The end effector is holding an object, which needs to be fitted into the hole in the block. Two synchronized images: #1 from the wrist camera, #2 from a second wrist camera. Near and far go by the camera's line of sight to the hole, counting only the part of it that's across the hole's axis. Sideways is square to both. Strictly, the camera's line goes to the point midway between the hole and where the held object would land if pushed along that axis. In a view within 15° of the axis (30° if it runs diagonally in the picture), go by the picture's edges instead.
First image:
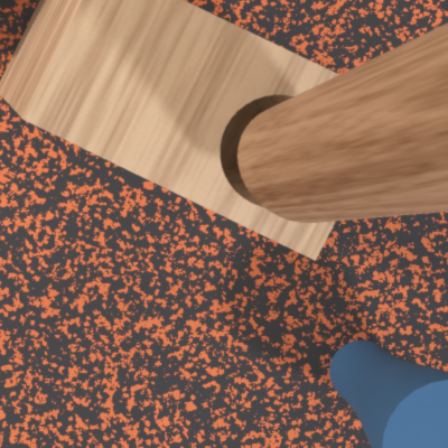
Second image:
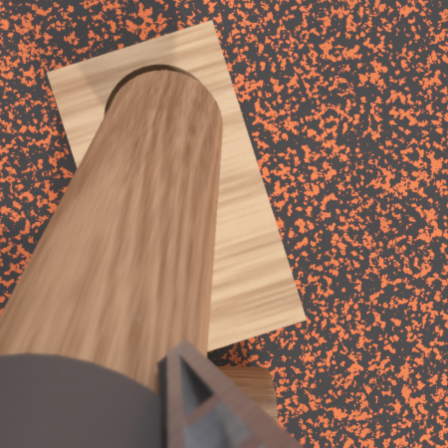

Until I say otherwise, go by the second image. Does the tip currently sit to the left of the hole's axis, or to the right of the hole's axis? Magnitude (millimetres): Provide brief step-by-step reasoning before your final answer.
Tip at [164, 125], hole at [159, 120]
Gap along the axis ≈ 11.9 mm
Pushed straight in, it lands at [161, 120]
Its miss has a component of 1.6 px to the right
Scale that way ≈ 3.66 px/mm
Offset = 1.6 / 3.66 = 0.4 mm
Final answer: right, 0.4 mm
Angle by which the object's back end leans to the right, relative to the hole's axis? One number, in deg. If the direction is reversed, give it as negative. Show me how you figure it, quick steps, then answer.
Tip at [164, 125]
50 mm back along its center line: [136, 223]
If it were straight, that would be at [185, 152]
The difference has a component of 47.4 px to the left
At about 5.38 px/mm, that's 47.4 / 5.38 = 8.8 mm
Its back end leans asin(8.8 / 50) = 10° that way, so its tip points to the right
Final answer: -10
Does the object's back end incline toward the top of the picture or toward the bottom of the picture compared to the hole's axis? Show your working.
Tip at [164, 125]
50 mm back along its center line: [136, 223]
If it were straight, that would be at [185, 152]
The difference has a component of 73.8 px toward the bottom of the picture
At about 5.37 px/mm, that's 73.8 / 5.37 = 13.7 mm
Its back end leans asin(13.7 / 50) = 16° that way, so its tip points toward the top of the picture
Final answer: down
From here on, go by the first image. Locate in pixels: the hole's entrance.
[278, 152]
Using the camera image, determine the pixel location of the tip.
[299, 162]
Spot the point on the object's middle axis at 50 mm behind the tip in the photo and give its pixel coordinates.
[404, 133]
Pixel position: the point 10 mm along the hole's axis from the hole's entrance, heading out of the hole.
[297, 160]
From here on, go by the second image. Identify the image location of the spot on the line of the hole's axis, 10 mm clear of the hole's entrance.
[162, 124]
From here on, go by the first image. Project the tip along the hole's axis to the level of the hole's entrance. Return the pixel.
[276, 152]
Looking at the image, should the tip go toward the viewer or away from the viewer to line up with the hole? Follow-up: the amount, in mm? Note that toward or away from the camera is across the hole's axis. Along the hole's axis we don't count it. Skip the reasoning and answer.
away, 0.3 mm
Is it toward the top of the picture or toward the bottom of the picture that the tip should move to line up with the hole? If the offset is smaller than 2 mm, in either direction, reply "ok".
ok
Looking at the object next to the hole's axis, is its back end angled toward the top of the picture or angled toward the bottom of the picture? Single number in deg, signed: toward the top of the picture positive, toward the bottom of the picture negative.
15
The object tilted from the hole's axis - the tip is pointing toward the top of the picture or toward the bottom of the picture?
down
